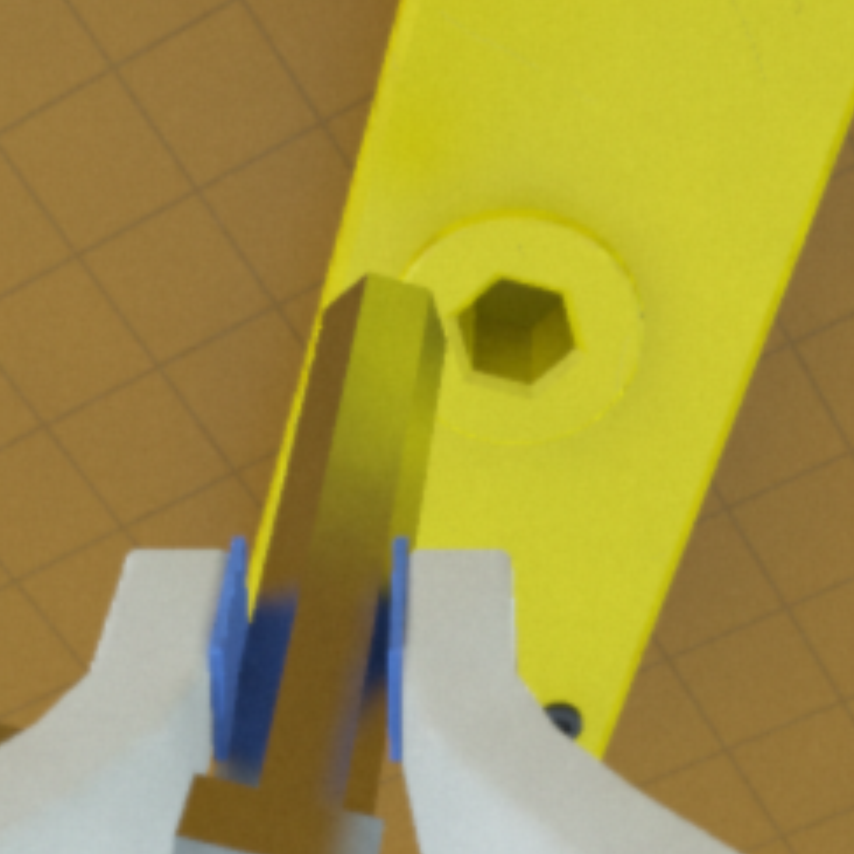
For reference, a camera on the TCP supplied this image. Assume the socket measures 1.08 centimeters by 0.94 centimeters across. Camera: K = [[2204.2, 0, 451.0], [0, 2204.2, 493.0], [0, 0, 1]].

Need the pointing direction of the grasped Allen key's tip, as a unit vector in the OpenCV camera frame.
[0.08, -0.61, 0.78]
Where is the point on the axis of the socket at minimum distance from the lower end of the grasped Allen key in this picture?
(513, 421)
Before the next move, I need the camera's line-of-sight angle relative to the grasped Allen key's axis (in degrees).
34.2 degrees
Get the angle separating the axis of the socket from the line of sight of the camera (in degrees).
27.6 degrees
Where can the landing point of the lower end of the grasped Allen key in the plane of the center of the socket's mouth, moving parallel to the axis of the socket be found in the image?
(398, 240)
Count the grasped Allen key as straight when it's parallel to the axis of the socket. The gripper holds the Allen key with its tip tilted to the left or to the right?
The tip is tilted to the right.
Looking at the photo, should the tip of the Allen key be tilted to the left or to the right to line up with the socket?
To the left.
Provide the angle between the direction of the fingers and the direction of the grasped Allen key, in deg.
15.8 degrees
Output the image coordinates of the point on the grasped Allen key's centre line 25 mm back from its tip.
(347, 520)
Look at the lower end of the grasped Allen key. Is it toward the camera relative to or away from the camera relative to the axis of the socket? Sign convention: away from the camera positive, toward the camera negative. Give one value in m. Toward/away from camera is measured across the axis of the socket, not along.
-0.0080
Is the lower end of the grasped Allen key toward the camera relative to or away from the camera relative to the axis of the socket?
toward
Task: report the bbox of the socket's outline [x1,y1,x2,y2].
[457, 283, 574, 388]
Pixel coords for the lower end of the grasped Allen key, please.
(386, 320)
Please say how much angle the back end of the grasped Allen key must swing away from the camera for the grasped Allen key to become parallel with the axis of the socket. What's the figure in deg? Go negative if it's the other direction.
-6.5
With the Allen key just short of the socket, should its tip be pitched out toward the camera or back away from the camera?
Back away from the camera
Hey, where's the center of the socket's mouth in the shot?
(516, 336)
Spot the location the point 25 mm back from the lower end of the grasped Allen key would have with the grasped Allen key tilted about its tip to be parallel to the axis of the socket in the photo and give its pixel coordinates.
(362, 487)
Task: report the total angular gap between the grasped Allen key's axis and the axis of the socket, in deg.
6.9 degrees
